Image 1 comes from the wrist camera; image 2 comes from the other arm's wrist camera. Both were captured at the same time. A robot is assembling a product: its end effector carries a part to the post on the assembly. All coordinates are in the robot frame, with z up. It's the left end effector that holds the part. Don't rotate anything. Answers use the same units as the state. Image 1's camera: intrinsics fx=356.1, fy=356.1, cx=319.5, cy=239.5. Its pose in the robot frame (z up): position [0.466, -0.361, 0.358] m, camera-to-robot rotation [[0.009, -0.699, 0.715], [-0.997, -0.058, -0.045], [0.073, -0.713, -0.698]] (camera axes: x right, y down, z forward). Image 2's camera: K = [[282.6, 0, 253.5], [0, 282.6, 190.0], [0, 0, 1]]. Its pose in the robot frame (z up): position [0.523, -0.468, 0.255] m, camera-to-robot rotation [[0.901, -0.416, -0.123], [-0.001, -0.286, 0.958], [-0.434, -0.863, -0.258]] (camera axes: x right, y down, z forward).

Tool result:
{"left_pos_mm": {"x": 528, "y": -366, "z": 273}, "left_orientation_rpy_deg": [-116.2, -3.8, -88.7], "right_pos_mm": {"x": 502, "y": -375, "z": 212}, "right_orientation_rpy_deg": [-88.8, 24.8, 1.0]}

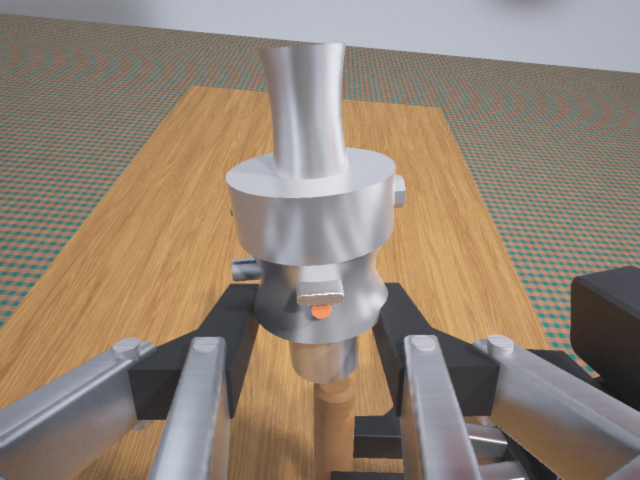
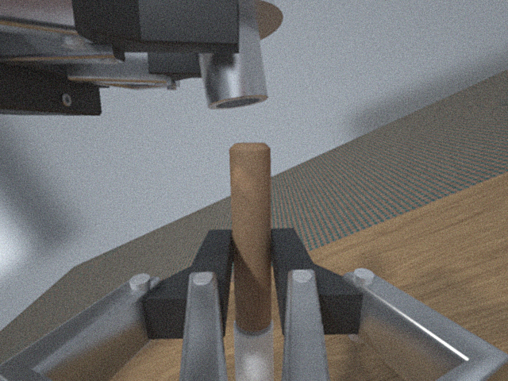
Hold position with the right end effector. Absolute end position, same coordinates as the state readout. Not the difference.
{"x": 502, "y": -375, "z": 212}
